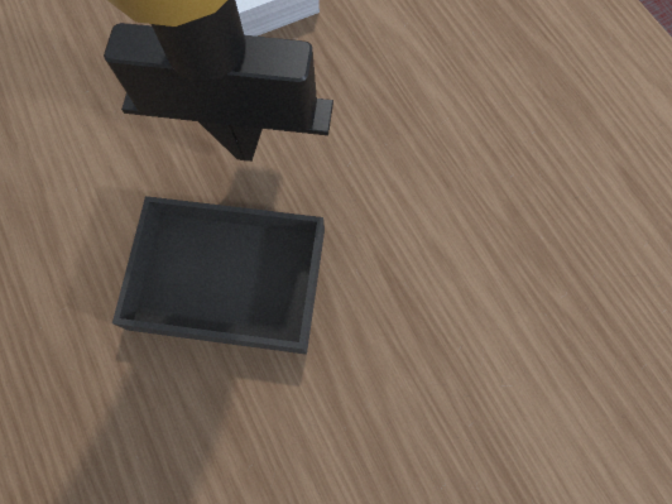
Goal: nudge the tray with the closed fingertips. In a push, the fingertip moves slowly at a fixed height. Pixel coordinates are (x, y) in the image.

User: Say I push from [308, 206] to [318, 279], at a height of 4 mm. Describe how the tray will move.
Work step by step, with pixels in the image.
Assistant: In the image, it goes mostly down.
The center of mass is at [226, 275].
The push's line passes right of the center of mass.
Pushing down, right of the center of mass, turns it clockwise.
Answer: It slides, and turns clockwise by about 25° (seen from above).
